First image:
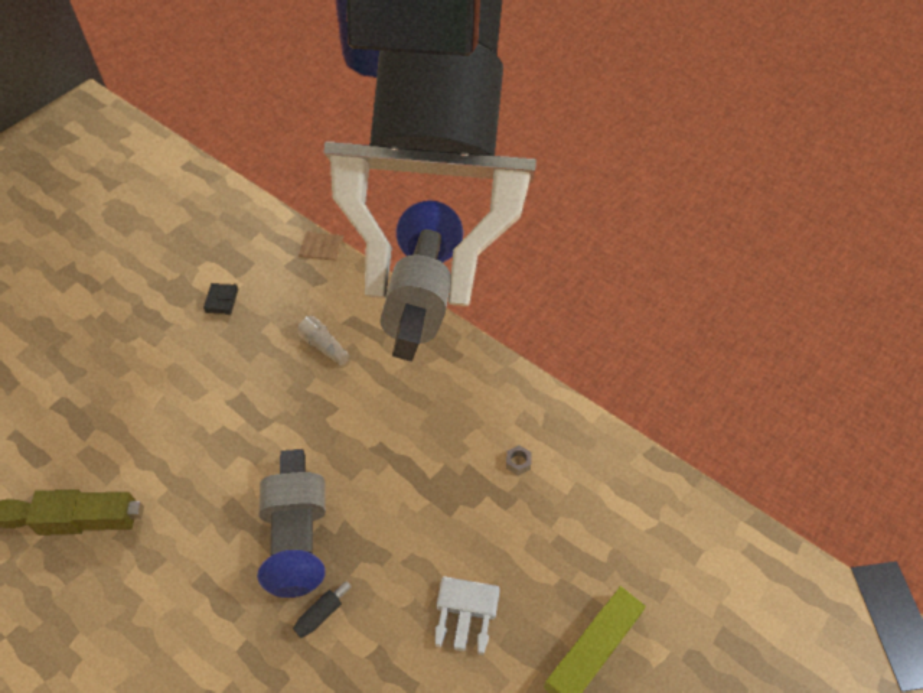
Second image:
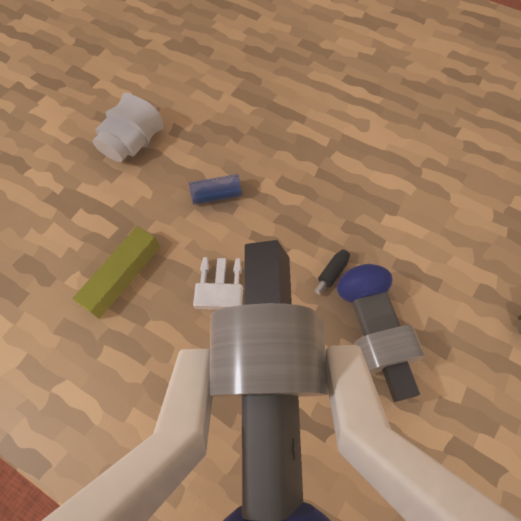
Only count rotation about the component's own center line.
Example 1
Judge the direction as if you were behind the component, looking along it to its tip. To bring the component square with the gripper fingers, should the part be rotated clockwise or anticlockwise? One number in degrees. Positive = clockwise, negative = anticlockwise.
15
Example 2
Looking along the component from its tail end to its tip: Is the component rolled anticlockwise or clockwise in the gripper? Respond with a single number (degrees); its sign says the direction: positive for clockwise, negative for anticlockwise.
-15
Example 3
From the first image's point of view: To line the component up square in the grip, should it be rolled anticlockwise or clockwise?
anticlockwise
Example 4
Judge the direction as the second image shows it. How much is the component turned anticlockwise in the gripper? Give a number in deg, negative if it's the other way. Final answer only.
15
